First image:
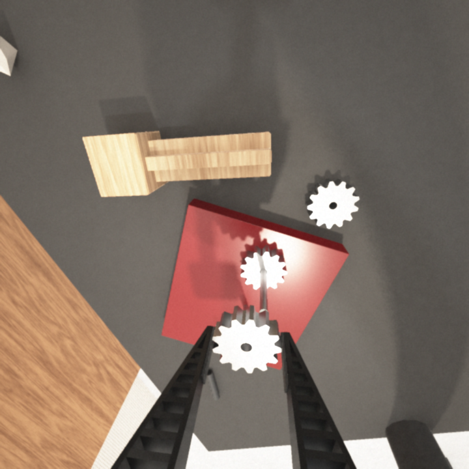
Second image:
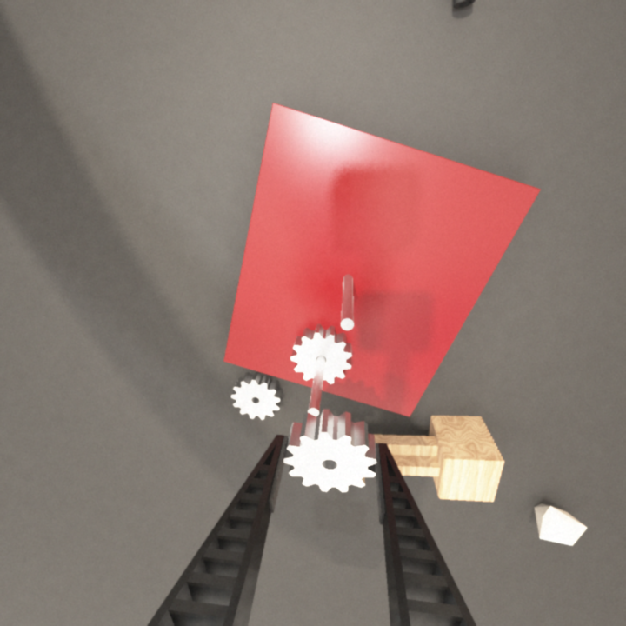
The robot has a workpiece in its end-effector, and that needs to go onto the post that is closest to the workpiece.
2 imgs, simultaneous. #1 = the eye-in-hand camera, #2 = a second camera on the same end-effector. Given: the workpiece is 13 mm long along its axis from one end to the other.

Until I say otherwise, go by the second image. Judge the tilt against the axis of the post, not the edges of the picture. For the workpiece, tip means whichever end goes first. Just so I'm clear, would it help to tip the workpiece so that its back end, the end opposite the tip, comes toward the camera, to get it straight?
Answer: Yes
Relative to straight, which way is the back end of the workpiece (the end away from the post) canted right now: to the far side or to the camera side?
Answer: Far side
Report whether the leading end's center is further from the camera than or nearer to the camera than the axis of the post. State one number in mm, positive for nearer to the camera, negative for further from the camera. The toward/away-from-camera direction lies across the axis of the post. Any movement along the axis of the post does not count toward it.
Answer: 0.9
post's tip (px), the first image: (263, 312)
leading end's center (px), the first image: (247, 331)
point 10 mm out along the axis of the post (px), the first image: (263, 323)
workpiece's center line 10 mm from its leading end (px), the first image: (246, 343)
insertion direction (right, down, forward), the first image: [0.11, -0.43, 0.90]
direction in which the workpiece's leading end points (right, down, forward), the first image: [0.11, -0.36, 0.93]
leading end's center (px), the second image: (331, 440)
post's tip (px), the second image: (313, 412)
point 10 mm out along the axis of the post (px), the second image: (311, 426)
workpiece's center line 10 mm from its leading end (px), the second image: (330, 458)
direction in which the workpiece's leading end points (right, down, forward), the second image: [0.10, -0.50, 0.86]
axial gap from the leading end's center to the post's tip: 17.6 mm
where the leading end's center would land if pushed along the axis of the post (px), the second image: (333, 413)
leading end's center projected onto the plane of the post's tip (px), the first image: (248, 311)
